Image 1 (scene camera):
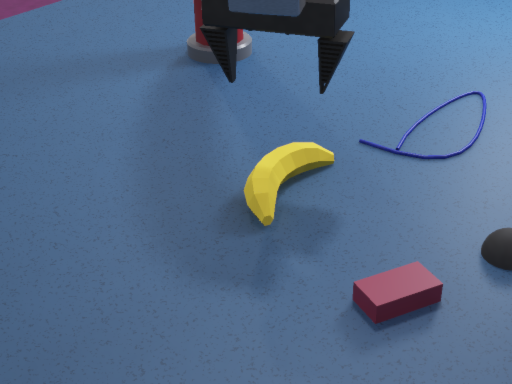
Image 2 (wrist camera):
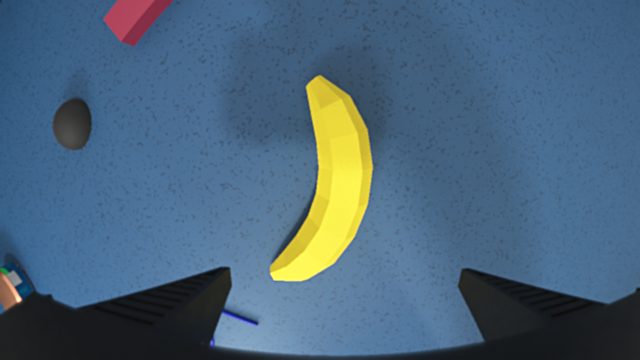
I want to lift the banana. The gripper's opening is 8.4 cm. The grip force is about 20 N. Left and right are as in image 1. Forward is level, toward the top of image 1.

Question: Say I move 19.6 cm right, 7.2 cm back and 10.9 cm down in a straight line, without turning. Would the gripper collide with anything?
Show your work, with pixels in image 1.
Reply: Path of the gripper's tip: (276, 86) to (494, 224)
Height above the table: 9.9 cm to -1.0 cm
After 21.3 cm, a finger hits the table at (422, 205).
Answer: Yes
